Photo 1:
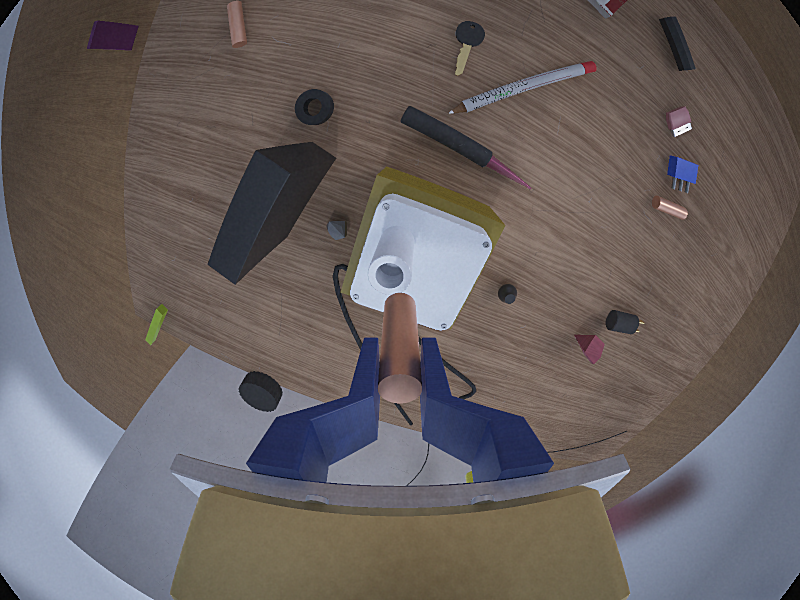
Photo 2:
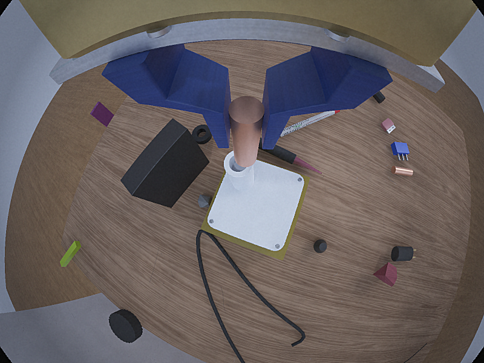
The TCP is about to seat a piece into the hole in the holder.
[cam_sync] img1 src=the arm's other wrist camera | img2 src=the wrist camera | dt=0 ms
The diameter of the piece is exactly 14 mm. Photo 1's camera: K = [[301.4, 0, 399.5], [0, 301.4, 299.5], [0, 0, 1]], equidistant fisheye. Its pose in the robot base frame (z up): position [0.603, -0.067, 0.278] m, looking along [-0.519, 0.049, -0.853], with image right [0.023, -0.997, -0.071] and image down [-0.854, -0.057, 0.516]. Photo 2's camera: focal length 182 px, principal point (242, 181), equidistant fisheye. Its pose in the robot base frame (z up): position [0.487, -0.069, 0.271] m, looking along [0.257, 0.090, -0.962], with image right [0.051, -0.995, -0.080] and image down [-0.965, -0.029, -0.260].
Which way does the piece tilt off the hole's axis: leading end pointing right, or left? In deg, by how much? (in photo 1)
left, 4°

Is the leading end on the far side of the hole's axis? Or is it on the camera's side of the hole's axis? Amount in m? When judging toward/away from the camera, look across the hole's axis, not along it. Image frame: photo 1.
far side, 0.003 m

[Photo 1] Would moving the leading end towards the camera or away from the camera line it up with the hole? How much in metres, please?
towards, 0.003 m

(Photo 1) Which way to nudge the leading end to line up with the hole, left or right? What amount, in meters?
left, 0.007 m

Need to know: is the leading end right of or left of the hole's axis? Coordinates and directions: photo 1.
right
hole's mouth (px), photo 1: (389, 276)
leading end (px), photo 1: (399, 306)
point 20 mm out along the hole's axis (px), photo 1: (384, 296)
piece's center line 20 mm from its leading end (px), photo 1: (399, 334)
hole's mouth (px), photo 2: (238, 162)
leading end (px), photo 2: (245, 156)
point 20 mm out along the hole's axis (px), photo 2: (235, 151)
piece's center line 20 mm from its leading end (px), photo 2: (245, 142)
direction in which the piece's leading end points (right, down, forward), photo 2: [0.01, 0.26, 0.97]
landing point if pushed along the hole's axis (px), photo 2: (247, 167)
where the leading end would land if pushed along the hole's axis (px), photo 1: (403, 283)

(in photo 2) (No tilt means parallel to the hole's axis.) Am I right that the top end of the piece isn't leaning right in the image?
No

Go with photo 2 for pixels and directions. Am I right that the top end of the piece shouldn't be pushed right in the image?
Yes

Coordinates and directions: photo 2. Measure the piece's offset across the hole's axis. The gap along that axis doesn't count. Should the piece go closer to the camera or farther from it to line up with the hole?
Farther

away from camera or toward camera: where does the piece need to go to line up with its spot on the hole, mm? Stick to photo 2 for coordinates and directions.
away from camera, 5 mm
